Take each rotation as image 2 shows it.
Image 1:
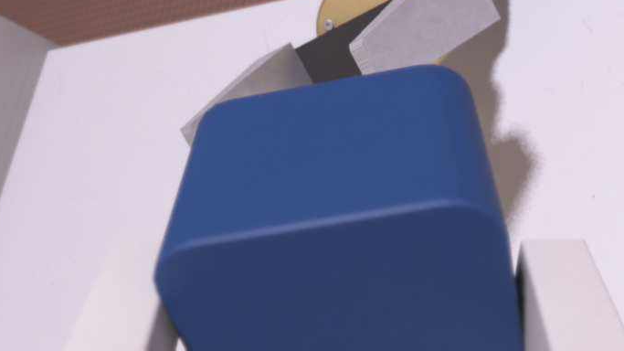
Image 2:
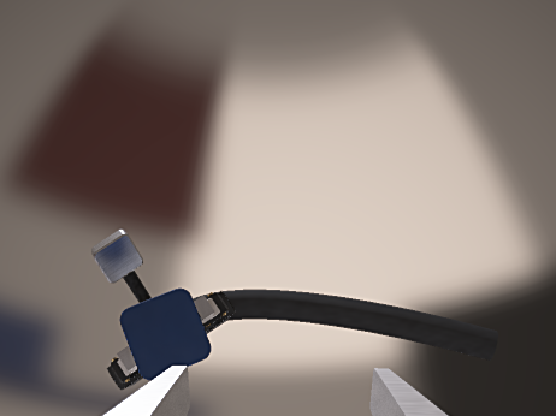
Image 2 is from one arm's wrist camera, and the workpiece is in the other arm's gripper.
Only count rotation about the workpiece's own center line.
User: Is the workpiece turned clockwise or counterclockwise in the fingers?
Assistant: Clockwise
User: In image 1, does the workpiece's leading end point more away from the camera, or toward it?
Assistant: Away
